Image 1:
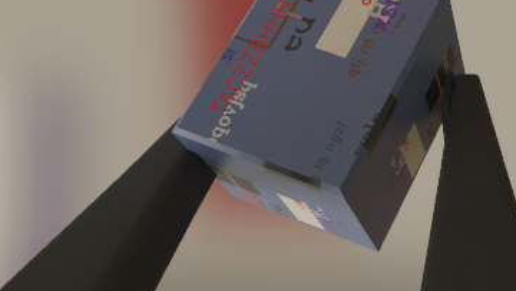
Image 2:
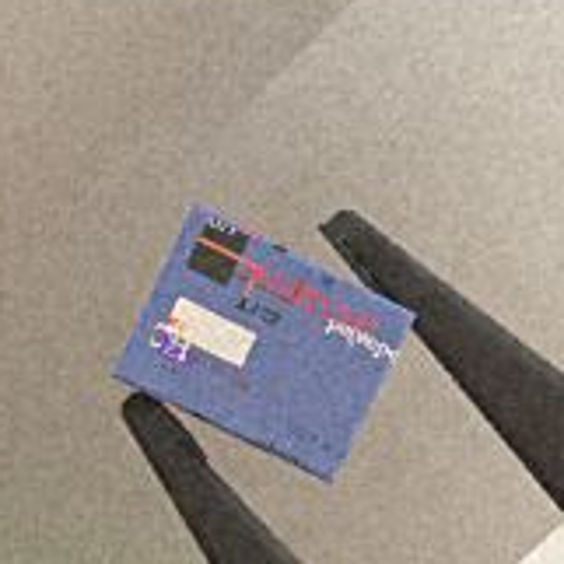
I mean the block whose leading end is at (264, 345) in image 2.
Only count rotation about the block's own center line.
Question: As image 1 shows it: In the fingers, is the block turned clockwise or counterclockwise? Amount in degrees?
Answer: clockwise, 23°
